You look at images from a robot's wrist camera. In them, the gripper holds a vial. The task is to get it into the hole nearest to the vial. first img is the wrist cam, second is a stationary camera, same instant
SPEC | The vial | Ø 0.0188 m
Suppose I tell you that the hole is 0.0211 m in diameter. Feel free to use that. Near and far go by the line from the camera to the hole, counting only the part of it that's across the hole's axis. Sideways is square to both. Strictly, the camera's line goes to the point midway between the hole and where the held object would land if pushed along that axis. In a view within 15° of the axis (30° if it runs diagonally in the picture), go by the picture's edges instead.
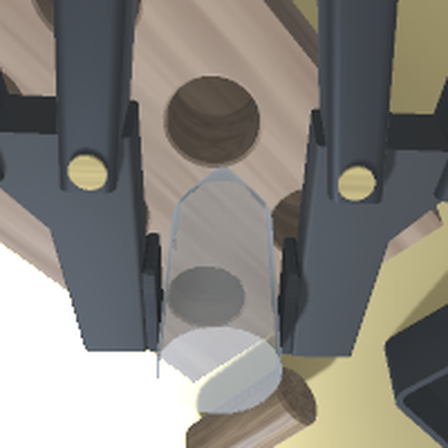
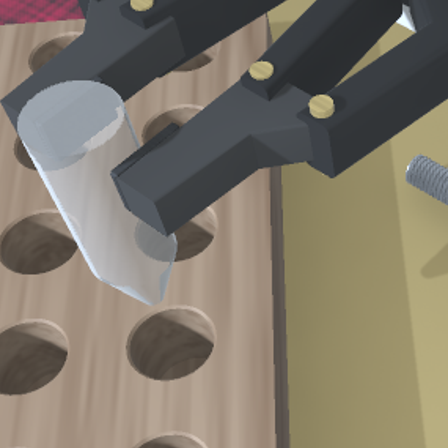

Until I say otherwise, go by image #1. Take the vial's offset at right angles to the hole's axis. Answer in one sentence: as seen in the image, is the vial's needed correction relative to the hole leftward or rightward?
Its needed correction is leftward.
